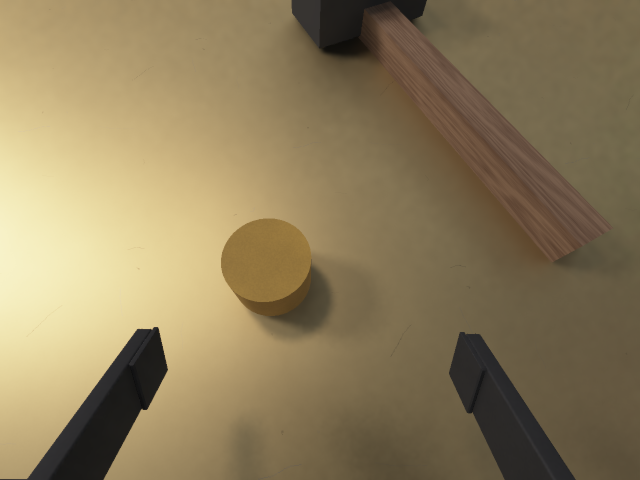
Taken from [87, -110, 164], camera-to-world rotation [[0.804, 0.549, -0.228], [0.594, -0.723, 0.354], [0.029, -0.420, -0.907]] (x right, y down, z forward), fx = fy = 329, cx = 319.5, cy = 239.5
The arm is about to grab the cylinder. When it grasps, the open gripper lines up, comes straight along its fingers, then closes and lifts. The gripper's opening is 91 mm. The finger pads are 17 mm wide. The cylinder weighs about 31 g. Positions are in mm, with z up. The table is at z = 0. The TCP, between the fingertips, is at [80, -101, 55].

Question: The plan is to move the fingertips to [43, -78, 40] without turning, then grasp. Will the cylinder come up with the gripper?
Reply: No.
